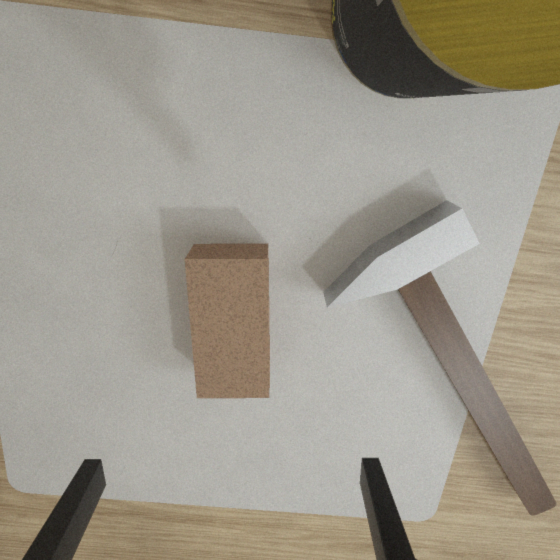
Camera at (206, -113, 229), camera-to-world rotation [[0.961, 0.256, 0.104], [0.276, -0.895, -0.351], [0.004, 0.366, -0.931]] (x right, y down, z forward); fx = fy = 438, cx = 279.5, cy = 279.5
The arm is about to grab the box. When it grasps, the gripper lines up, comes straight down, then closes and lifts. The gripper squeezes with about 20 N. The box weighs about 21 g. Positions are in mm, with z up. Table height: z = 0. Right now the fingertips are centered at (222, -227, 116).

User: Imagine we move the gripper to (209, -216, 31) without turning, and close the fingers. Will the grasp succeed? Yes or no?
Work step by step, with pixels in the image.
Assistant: Open fingertips: (142, 319) and (313, 318)
Their height above the table: 31 mm
Way in: clear.
Between the pads: nothing. They close 5 mm short of it.
Answer: No

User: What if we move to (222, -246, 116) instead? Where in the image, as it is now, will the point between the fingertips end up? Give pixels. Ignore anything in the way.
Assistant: (219, 512)

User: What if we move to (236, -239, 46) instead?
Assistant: (266, 387)
